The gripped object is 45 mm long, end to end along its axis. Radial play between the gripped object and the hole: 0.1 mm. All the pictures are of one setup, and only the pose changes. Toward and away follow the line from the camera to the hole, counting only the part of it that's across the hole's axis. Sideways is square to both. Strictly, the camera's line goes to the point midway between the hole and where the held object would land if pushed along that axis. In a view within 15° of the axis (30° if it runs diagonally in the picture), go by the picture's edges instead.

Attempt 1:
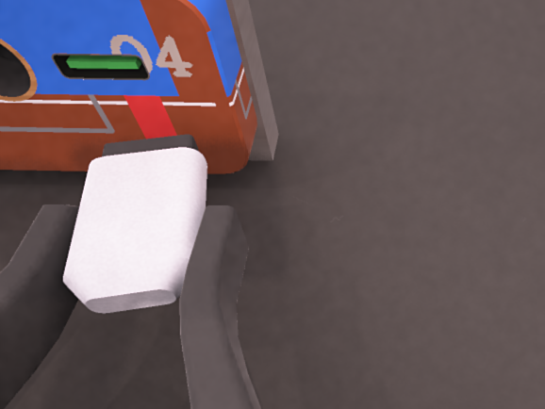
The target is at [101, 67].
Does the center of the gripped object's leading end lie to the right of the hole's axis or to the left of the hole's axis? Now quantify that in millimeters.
right, 17.8 mm
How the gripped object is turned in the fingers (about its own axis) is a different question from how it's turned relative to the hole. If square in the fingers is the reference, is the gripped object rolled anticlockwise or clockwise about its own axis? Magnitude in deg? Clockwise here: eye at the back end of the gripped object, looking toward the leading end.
0°
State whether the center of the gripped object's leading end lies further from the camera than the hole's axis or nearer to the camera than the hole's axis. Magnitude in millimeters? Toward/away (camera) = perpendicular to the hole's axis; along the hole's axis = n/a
further, 2.5 mm
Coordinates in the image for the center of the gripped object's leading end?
[152, 147]
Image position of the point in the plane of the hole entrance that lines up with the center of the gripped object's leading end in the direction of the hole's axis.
[168, 111]
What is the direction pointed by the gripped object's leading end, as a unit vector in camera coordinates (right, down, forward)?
[-0.17, -0.81, 0.56]

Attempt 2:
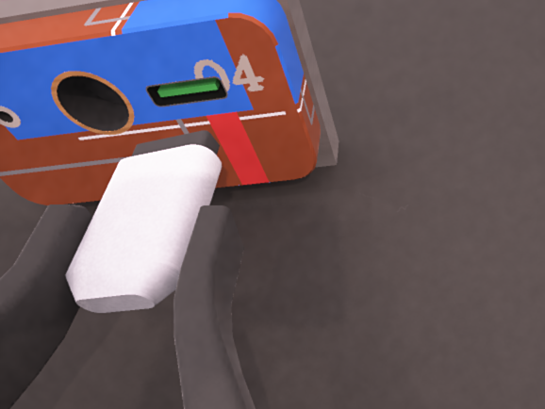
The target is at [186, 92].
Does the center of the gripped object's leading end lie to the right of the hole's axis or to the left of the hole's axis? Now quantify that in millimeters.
right, 3.0 mm
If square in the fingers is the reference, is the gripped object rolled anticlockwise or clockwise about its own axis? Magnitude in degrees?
anticlockwise, 17°
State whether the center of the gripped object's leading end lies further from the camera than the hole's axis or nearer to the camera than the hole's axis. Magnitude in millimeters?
nearer, 2.4 mm
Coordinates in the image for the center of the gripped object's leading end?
[177, 145]
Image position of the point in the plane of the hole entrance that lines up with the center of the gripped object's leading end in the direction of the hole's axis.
[199, 91]
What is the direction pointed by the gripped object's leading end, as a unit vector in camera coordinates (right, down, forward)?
[0.05, -0.83, 0.55]
